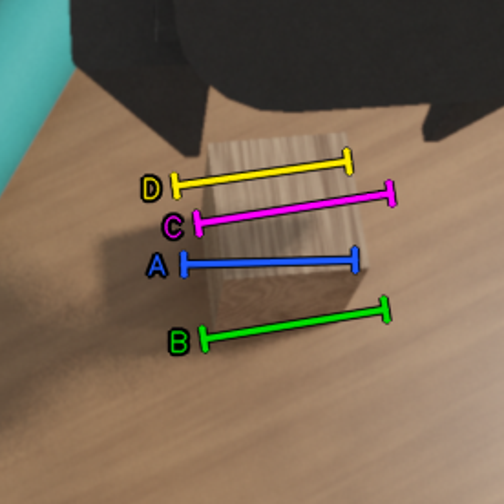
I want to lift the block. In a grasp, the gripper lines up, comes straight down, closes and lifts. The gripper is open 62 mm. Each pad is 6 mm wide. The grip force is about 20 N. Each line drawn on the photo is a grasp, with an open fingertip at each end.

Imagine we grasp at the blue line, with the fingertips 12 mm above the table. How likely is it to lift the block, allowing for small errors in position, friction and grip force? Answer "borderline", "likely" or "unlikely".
likely
